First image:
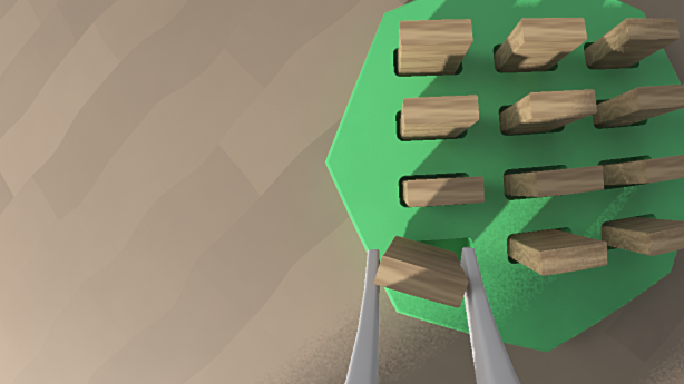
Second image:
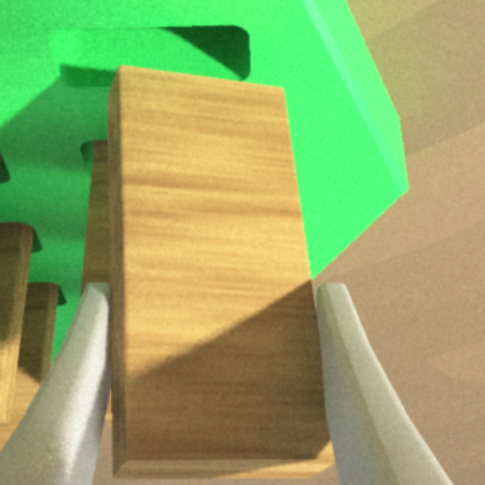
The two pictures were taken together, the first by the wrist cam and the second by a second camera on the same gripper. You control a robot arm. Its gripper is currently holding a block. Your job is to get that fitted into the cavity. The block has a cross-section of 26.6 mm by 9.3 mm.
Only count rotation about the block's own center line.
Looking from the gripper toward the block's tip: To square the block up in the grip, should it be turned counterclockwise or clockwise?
Counterclockwise

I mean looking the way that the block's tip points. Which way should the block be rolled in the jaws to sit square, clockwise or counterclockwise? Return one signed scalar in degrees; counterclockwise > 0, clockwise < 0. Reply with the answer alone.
17

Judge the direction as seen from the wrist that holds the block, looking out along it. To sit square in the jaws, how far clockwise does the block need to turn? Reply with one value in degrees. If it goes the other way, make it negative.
-17

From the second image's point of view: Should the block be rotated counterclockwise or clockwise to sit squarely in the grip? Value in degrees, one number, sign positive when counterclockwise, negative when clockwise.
17
